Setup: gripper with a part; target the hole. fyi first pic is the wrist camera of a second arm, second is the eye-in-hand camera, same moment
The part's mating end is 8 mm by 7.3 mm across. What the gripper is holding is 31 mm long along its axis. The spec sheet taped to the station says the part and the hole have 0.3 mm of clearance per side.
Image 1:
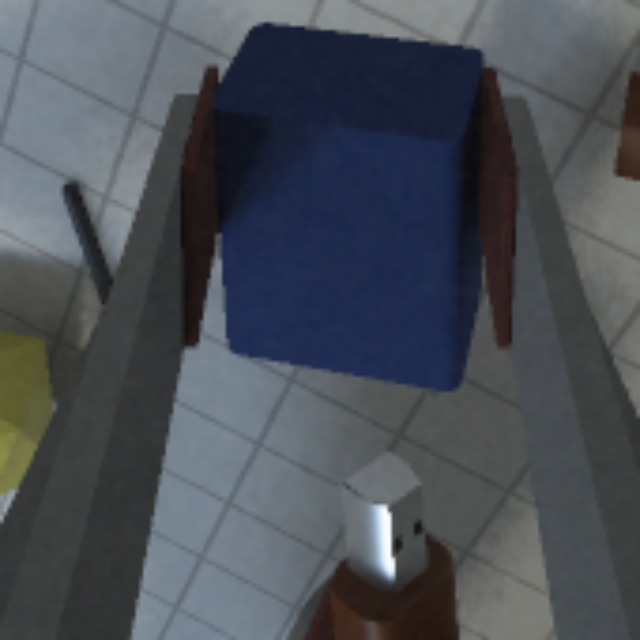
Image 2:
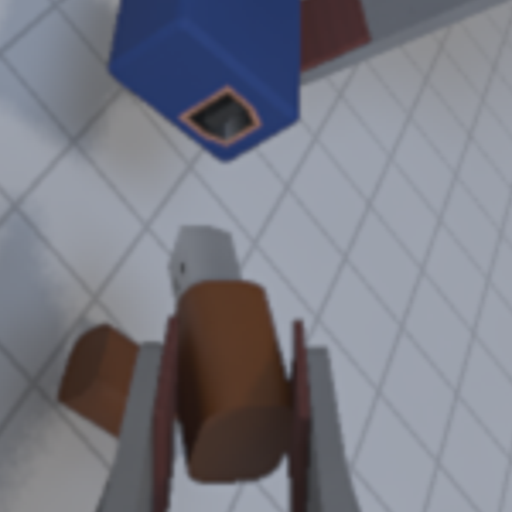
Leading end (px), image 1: [384, 479]
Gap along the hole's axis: 25.3 mm
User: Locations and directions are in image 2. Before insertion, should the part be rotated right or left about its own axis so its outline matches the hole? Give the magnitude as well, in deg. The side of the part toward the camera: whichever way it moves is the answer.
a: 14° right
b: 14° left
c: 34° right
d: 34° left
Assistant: c
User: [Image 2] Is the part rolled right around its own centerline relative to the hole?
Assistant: No
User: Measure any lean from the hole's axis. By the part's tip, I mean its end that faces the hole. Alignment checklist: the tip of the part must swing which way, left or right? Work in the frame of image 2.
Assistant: right
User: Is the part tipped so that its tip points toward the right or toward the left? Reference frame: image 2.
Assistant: Its tip points toward the left.
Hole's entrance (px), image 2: [223, 118]
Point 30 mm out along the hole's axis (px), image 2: [213, 279]
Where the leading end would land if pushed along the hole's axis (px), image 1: [381, 319]
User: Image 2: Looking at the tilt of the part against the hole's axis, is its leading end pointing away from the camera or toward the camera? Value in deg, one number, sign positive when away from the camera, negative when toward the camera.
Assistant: +4
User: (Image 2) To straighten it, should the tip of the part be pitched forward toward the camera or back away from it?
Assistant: The tip should be pitched forward toward the camera.
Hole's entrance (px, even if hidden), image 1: [398, 327]
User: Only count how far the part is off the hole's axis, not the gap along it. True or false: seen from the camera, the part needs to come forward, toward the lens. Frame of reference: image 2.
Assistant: False
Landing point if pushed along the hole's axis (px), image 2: [210, 113]
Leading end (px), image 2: [200, 245]
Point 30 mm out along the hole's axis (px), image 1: [400, 515]
